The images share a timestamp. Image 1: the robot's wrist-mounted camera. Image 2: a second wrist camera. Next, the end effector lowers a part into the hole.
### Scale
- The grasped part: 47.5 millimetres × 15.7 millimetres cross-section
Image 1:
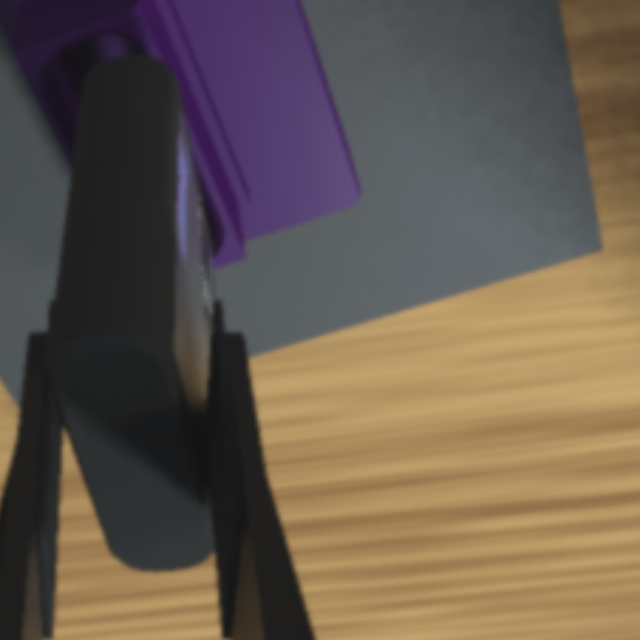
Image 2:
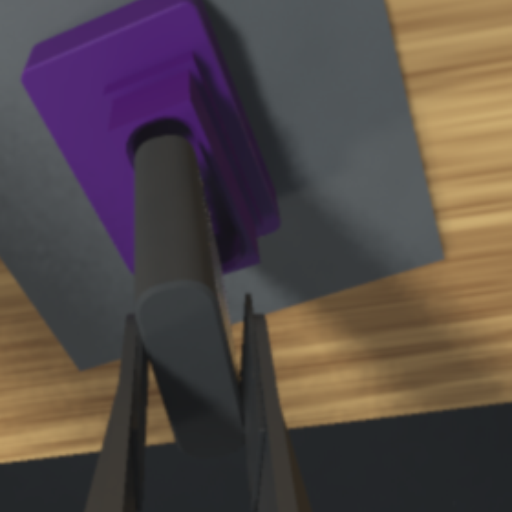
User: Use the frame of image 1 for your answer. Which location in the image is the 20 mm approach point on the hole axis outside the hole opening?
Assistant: (138, 227)

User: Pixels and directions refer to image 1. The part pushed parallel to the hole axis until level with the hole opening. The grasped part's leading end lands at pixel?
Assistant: (150, 157)

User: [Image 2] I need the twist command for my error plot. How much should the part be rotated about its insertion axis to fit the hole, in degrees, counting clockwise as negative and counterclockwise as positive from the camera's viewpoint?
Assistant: 10.2°

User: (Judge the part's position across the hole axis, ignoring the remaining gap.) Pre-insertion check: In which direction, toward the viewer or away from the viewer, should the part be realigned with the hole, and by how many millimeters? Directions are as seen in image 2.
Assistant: Toward the viewer, 1.1 mm

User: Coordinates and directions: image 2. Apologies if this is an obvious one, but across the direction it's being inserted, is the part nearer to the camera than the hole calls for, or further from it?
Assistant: further

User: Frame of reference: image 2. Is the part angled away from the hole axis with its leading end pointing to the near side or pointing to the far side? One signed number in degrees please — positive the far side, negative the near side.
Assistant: 3.5

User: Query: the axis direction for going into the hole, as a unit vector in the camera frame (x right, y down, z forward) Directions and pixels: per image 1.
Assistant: [0.00, -0.65, 0.76]

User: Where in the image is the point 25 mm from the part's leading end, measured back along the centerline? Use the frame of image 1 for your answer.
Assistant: (146, 268)

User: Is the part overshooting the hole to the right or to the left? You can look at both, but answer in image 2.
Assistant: left

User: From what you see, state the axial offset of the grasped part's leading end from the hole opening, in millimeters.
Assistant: 5.7

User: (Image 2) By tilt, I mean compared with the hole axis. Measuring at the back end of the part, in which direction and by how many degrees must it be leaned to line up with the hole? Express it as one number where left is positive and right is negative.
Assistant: +2.8°

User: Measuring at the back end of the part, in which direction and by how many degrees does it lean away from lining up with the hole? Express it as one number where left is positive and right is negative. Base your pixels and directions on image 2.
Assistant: -2.8°

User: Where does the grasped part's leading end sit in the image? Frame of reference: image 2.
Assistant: (180, 216)

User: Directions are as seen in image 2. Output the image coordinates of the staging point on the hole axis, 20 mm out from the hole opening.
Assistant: (189, 243)

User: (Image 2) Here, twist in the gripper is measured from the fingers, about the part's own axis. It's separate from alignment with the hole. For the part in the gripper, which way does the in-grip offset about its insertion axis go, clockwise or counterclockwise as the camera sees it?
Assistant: counterclockwise

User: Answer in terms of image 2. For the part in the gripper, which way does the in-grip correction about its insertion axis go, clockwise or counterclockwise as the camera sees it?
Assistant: clockwise

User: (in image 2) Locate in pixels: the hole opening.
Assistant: (189, 201)

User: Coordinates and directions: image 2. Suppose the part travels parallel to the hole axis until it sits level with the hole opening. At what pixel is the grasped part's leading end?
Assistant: (180, 205)

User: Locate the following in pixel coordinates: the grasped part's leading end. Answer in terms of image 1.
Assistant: (151, 174)

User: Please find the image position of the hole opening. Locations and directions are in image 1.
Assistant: (136, 162)
